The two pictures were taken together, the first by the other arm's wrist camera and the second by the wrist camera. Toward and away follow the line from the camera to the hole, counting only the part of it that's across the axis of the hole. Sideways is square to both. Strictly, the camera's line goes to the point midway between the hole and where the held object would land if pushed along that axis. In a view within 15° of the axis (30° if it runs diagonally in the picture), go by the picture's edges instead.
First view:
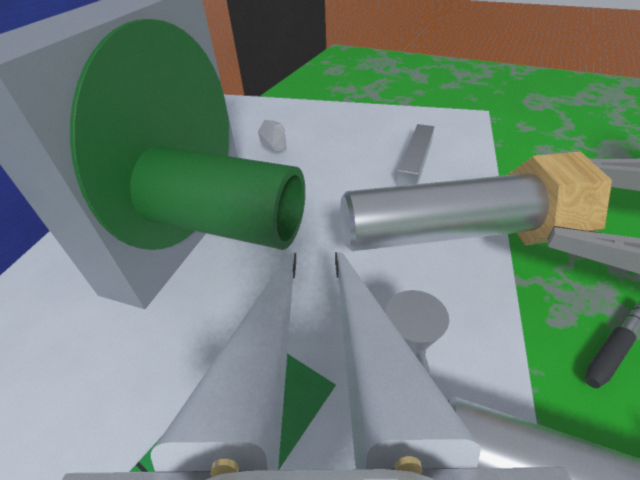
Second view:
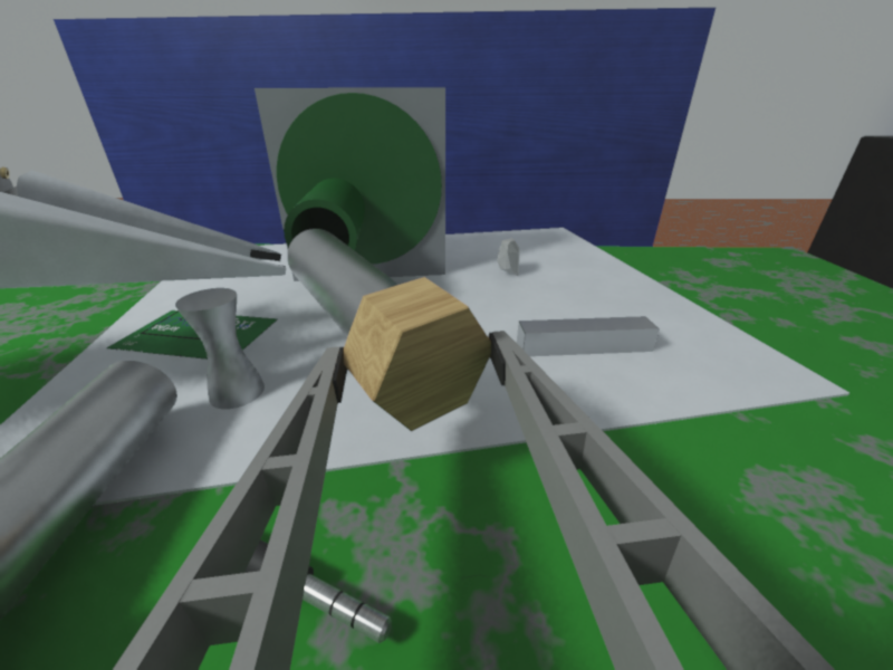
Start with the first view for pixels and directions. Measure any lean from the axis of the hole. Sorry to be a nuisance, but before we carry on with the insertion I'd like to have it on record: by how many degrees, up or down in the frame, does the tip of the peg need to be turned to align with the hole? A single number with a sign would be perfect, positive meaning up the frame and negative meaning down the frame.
+16°
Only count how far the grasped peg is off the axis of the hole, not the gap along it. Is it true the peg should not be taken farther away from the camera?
Yes
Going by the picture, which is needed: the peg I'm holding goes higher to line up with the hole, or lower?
higher
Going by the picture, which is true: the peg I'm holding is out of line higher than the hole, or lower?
lower
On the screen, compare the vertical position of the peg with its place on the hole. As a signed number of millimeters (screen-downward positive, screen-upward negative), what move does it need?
-1 mm
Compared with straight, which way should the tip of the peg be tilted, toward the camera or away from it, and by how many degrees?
Away from the camera, 23°
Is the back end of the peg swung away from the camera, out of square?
Yes
